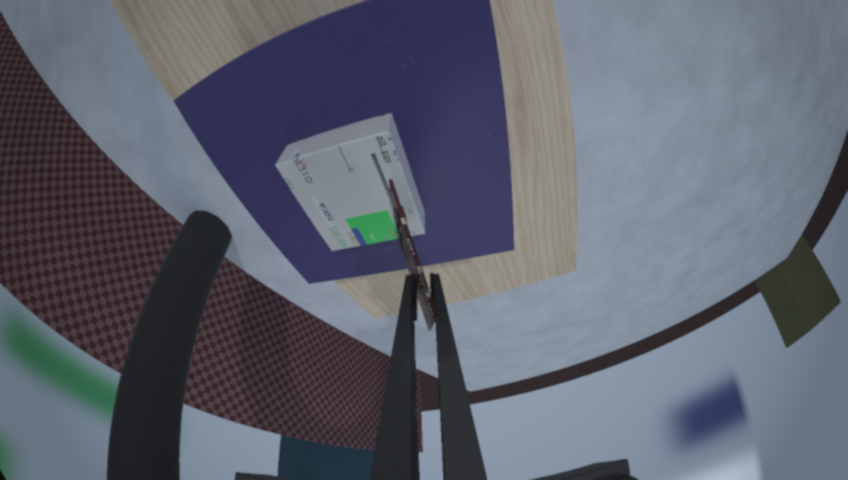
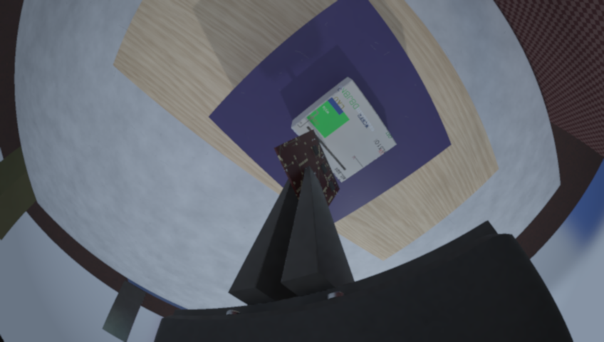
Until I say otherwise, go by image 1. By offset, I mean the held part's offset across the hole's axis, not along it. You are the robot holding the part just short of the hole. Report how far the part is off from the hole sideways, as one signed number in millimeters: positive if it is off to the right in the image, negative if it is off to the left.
+2.8 mm

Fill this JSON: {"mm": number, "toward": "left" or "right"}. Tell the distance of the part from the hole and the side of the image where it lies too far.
{"mm": 2.8, "toward": "right"}

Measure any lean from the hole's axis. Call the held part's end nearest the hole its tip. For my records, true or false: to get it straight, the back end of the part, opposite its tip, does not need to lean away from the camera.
True

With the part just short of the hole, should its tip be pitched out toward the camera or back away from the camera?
Back away from the camera

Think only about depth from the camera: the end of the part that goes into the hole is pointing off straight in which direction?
Toward the camera

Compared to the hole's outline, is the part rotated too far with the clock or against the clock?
with

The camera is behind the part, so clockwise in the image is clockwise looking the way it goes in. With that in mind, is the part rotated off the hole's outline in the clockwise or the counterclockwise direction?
It's rotated off in the clockwise direction.

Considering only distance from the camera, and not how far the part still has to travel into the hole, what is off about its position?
It is too close to the camera

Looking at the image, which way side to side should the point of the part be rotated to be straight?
Right

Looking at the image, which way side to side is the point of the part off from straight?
Left

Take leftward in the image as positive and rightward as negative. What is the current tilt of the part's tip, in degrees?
19°
